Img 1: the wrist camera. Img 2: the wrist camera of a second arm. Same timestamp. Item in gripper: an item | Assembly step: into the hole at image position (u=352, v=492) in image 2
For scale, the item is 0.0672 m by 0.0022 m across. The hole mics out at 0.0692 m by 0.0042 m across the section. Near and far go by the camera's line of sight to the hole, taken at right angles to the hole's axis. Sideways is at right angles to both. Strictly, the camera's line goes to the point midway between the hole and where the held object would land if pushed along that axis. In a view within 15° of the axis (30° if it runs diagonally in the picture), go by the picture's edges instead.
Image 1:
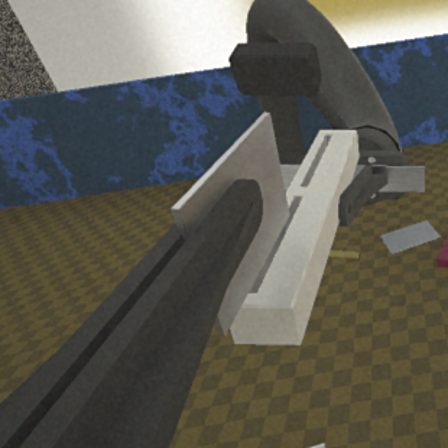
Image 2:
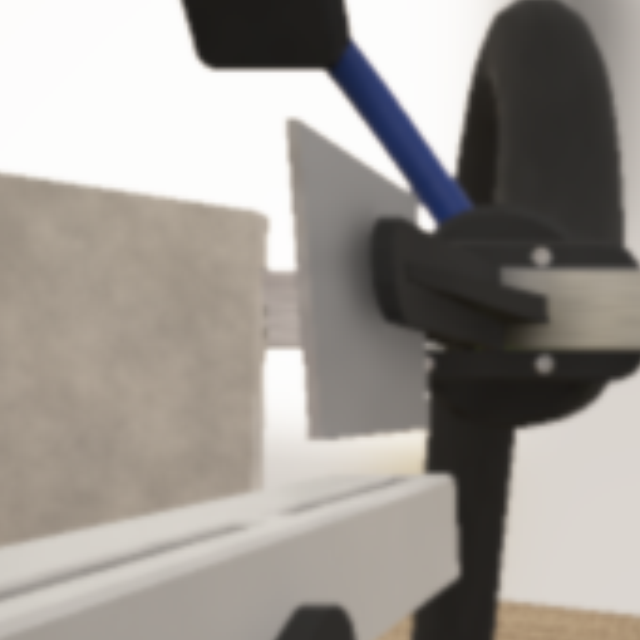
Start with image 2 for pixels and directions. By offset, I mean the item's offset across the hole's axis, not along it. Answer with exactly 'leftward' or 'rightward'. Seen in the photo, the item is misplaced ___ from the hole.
rightward
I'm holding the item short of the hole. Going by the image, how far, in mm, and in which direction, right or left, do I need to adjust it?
5.1 mm, left
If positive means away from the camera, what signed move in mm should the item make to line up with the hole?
-28.6 mm
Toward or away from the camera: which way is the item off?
Away from the camera
